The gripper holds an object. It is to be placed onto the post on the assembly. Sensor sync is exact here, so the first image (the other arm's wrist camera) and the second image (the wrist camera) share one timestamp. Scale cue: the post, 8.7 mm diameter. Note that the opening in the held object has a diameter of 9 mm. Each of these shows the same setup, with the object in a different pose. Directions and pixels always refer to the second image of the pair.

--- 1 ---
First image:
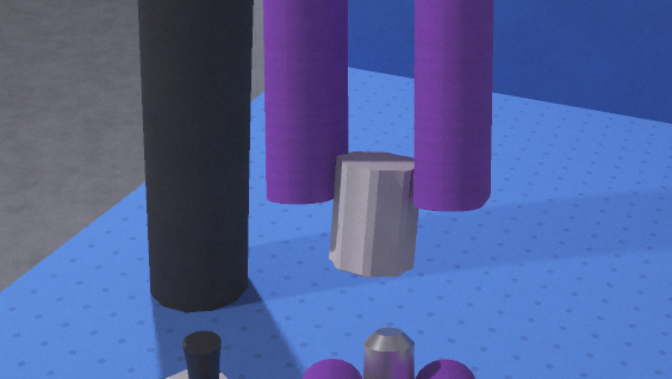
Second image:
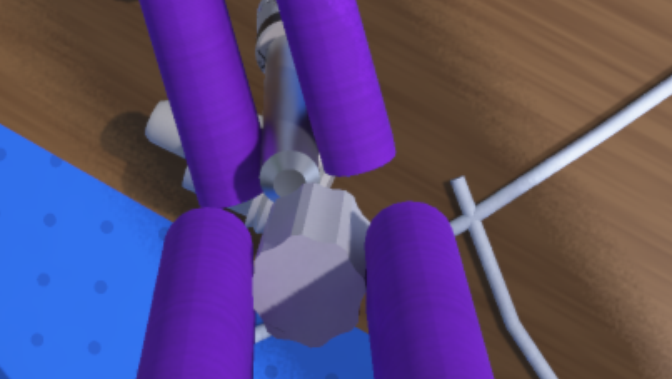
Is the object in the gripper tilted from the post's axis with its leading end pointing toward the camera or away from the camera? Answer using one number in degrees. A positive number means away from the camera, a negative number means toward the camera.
3

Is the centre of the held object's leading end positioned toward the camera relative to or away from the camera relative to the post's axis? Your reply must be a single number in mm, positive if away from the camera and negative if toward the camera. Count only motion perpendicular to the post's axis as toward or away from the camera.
2.3

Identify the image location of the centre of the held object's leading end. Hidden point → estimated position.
(317, 233)

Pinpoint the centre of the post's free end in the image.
(289, 184)

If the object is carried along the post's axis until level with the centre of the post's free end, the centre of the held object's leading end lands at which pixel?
(316, 198)

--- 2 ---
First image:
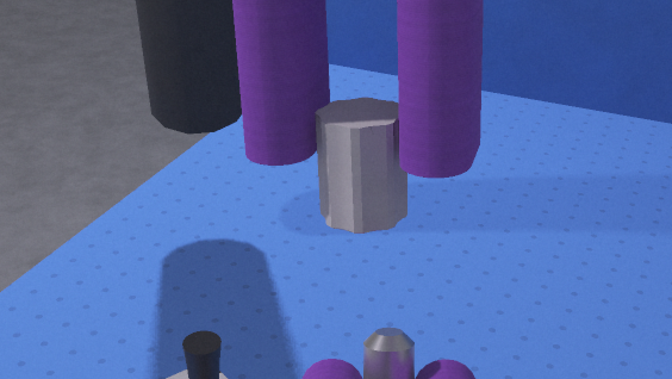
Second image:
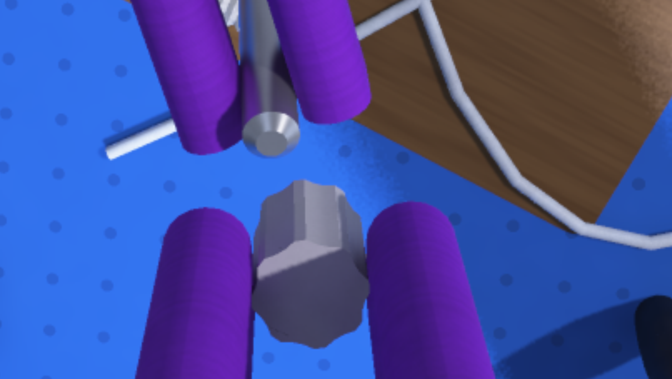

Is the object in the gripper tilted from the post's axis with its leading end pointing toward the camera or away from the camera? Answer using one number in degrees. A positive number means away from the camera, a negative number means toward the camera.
15

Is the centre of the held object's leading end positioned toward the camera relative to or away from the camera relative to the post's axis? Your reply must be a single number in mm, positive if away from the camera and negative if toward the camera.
-0.6

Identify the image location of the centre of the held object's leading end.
(307, 228)

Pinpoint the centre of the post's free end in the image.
(271, 143)

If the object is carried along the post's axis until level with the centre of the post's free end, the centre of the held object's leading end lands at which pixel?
(299, 138)

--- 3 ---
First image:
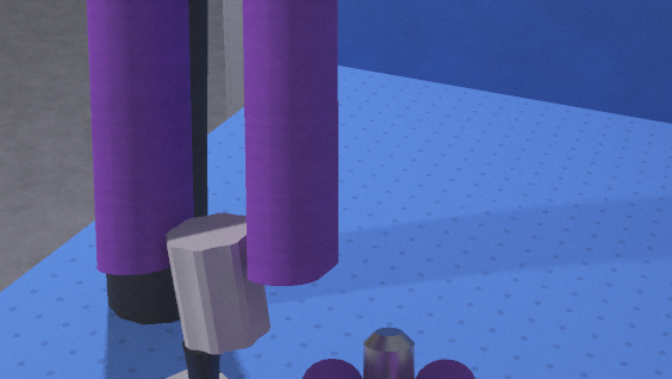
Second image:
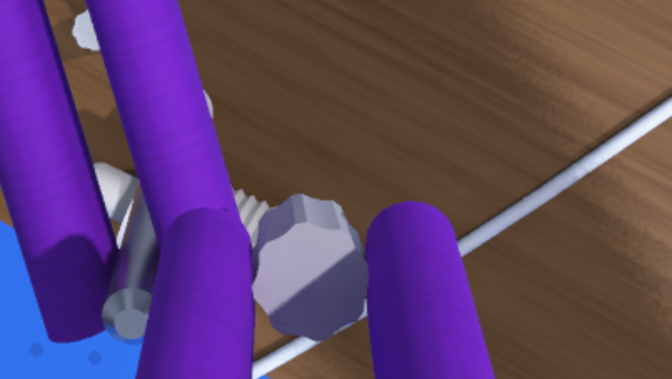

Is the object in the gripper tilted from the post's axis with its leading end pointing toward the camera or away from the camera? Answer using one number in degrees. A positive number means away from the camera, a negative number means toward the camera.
13

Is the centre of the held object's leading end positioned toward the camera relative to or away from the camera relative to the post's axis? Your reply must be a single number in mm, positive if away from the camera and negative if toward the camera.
-15.2

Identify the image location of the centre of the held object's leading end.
(305, 246)

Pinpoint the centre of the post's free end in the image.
(131, 323)

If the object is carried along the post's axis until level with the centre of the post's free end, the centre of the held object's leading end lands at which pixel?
(305, 241)
